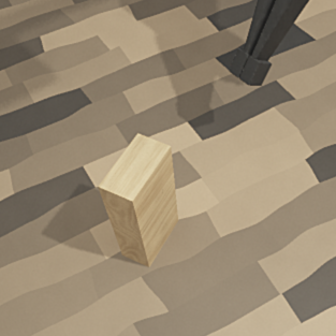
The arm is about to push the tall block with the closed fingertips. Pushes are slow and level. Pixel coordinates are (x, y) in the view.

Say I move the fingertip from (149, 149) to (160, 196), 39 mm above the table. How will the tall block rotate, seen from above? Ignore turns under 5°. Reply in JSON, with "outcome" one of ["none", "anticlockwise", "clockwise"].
{"outcome": "clockwise"}
